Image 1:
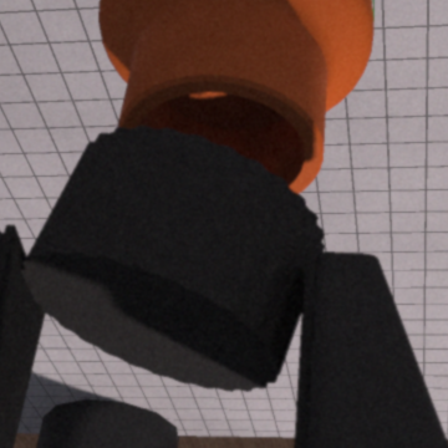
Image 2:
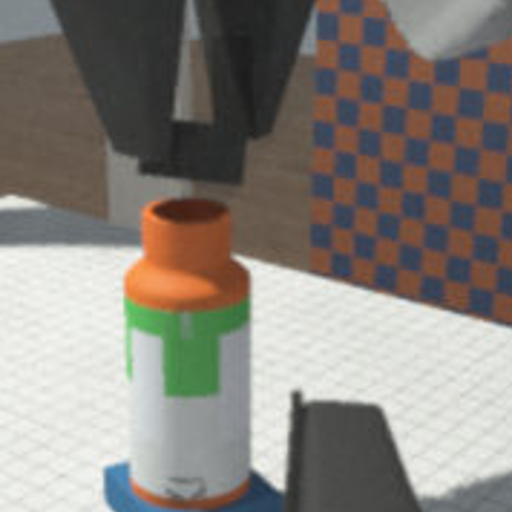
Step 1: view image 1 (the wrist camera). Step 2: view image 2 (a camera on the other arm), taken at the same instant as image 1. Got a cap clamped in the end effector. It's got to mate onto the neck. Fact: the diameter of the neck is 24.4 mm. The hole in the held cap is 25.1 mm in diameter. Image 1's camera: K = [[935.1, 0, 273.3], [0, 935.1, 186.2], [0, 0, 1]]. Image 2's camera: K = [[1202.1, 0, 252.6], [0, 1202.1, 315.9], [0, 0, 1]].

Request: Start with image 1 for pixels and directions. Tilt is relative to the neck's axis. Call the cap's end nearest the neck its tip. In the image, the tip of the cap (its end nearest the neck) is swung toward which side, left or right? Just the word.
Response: right

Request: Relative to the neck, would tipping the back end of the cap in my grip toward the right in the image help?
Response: Yes

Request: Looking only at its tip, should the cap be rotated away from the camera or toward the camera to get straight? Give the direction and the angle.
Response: Away from the camera, 8.5°

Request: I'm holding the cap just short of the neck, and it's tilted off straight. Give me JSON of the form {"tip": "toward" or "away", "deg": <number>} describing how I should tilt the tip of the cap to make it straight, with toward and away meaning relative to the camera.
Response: {"tip": "away", "deg": 8.5}

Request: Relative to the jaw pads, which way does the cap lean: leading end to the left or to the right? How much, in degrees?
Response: right, 14.8°
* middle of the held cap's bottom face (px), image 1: (202, 207)
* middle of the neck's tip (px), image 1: (219, 152)
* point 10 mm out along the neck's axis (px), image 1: (210, 220)
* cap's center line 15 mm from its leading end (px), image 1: (149, 325)
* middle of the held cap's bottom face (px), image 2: (189, 179)
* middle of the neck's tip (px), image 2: (186, 209)
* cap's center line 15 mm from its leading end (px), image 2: (195, 124)
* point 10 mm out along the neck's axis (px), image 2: (186, 174)
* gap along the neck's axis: 8.3 mm
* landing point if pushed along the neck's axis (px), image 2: (189, 208)
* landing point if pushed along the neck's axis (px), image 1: (210, 151)

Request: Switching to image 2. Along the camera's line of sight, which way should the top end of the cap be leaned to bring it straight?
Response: Toward the camera

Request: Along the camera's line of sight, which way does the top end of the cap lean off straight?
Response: Away from the camera
